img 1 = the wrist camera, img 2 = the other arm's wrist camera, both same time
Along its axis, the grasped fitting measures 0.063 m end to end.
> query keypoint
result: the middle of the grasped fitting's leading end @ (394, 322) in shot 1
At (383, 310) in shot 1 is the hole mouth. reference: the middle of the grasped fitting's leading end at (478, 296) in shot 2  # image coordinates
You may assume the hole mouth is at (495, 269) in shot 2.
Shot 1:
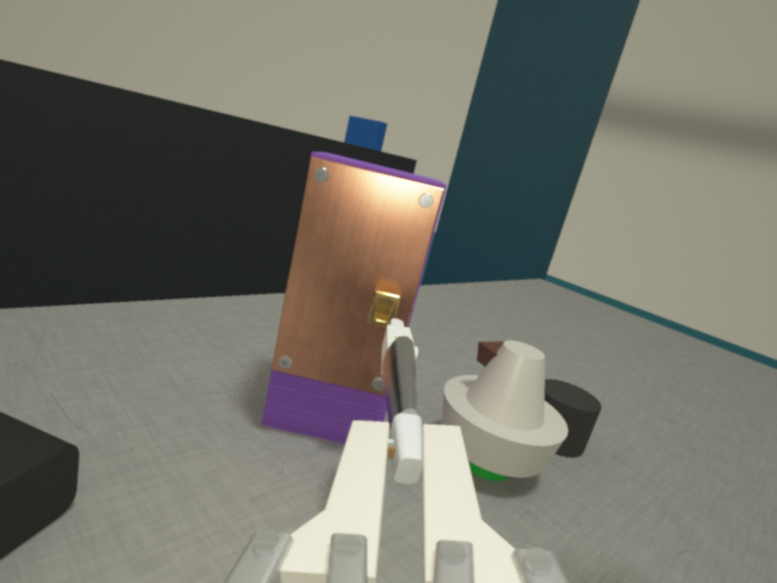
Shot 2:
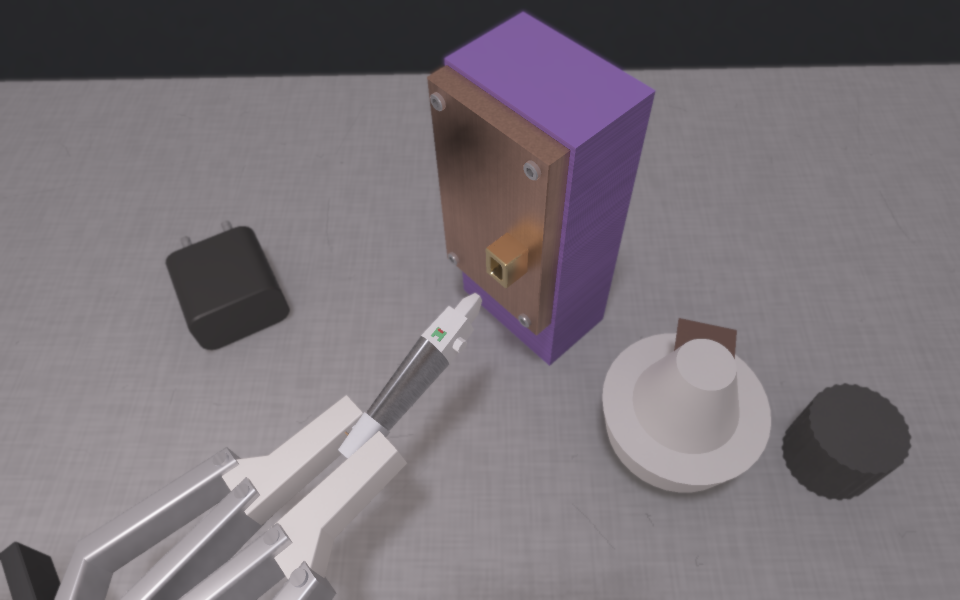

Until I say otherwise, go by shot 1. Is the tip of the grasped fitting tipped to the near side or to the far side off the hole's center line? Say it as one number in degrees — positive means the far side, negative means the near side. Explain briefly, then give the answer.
If it were straight, the grasped fitting would be seen about 20° from end-on
It's seen about 35° from end-on
Its tail end leans 35 - 20 = 15° to the far side, so its tip points to the near side
=> -15

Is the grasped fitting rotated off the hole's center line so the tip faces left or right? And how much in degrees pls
left, 6°

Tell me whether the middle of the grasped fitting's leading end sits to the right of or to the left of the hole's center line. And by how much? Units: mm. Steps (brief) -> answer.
Tip at (394, 322), hole at (383, 310)
Gap along the axis ≈ 11.5 mm
Pushed straight in, it lands at (394, 312)
Its miss has a component of 11.1 px right
Scale that way ≈ 2.63 px/mm
Offset = 11.1 / 2.63 = 4.2 mm
=> right, 4.2 mm

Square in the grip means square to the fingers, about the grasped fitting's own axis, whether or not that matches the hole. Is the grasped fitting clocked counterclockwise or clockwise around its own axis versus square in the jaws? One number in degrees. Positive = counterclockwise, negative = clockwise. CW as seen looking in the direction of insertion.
-11

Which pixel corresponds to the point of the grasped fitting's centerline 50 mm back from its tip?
(404, 430)

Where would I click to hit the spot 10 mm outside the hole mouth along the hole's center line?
(382, 319)

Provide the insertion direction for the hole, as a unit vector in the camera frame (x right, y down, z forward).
[0.04, -0.27, 0.96]

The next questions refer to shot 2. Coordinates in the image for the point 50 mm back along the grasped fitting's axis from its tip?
(377, 422)

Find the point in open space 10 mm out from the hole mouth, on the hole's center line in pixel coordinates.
(473, 286)

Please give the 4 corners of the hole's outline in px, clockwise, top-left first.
(489, 256), (501, 266), (501, 281), (490, 272)

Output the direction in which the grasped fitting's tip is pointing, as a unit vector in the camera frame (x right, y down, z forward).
[0.61, -0.76, 0.22]

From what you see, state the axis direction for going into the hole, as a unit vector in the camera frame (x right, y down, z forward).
[0.73, -0.57, 0.36]

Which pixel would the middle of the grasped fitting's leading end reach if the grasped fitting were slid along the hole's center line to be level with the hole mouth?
(504, 276)
